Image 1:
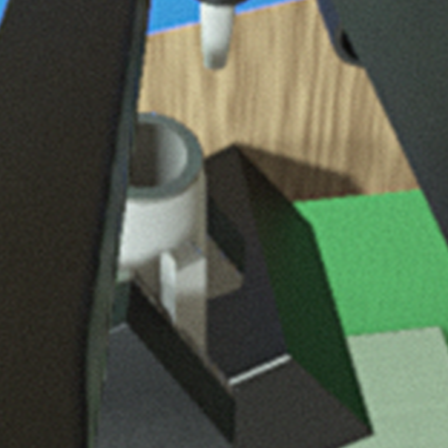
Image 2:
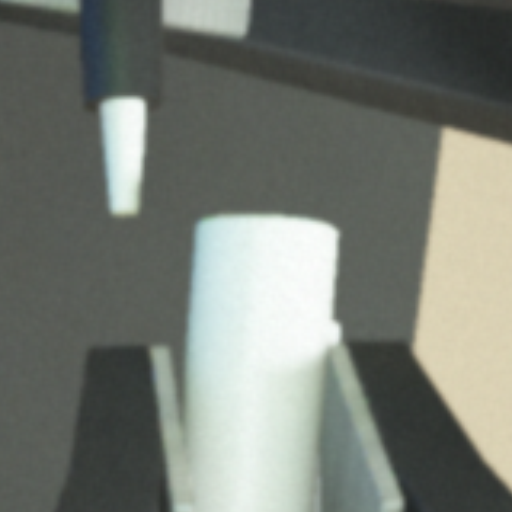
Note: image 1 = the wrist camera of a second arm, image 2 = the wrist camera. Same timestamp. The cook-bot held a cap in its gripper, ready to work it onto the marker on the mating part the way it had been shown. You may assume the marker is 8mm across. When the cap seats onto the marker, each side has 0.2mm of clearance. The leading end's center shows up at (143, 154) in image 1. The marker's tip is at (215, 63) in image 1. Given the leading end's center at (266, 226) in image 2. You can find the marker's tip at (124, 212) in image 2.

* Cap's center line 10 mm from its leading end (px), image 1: (146, 222)
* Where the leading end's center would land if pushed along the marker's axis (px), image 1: (144, 132)
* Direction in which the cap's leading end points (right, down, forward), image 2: [0.08, -1.00, -0.01]
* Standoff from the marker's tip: 0.0028 m
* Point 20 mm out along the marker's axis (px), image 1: (206, 204)
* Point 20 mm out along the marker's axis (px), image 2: (129, 432)

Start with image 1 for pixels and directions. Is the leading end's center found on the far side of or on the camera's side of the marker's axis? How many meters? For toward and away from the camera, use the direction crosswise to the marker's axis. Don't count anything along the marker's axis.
0.0115 m to the camera's side

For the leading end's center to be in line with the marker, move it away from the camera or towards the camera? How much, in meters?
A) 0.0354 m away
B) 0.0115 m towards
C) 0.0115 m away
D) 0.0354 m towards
C

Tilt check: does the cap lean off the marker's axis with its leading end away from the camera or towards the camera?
Towards

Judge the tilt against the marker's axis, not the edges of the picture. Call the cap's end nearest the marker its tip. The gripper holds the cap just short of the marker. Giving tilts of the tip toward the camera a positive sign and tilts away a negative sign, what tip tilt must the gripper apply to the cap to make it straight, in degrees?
-5°
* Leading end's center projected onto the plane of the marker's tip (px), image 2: (265, 194)

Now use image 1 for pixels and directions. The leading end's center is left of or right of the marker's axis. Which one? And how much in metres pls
0.0068 m left
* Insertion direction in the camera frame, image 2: [-0.02, -1.00, 0.03]
